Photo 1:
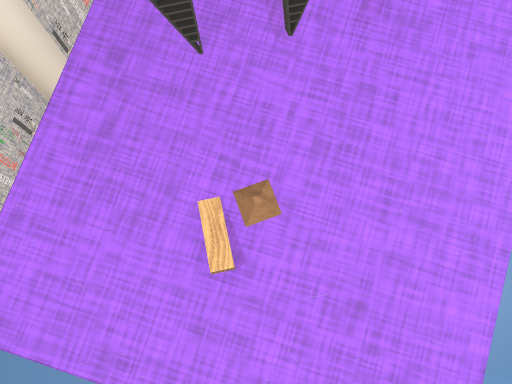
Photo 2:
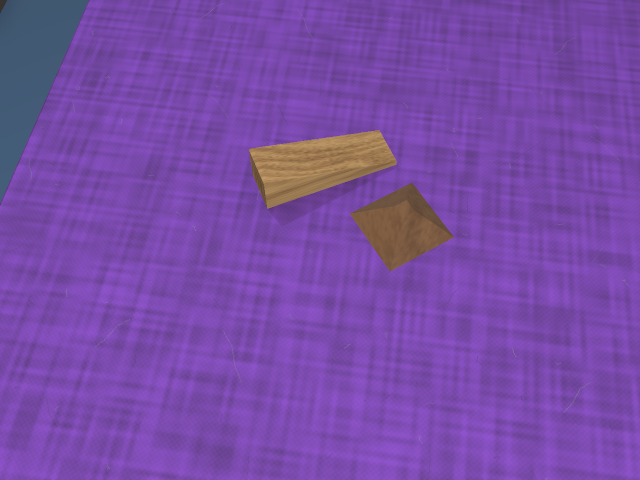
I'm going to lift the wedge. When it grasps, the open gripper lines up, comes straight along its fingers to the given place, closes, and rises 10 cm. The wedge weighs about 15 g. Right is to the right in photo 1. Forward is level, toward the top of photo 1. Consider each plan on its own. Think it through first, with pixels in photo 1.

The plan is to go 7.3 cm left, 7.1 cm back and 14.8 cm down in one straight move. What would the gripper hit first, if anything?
Path of the gripper's tip: (245, 41) to (180, 168)
Height above the table: 13.2 cm to -1.6 cm
After 15.5 cm, a finger hits the table at (151, 158).
Answer: The table

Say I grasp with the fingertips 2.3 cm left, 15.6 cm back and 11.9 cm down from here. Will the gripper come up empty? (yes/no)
Open fingertips: (188, 251) and (259, 235)
Their height above the table: 1.3 cm
Way in: clear.
The fingers overlap it by 0.7 cm from their tips.
Width at the pads: 2.3 cm
Once gripped, the pads press on it head-on.
Weight: about 15 g
Center of mass: (217, 243)
The pads can hold that.
Answer: no

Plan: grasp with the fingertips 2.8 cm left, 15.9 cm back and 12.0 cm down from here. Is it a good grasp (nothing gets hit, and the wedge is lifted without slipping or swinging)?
Open fingertips: (182, 254) and (253, 238)
Their height above the table: 1.2 cm
Way in: clear.
The fingers overlap it by 0.8 cm from their tips.
Width at the pads: 2.3 cm
Once gripped, the pads press on it head-on.
Weight: about 15 g
Center of mass: (217, 243)
The pads can hold that.
Answer: Yes
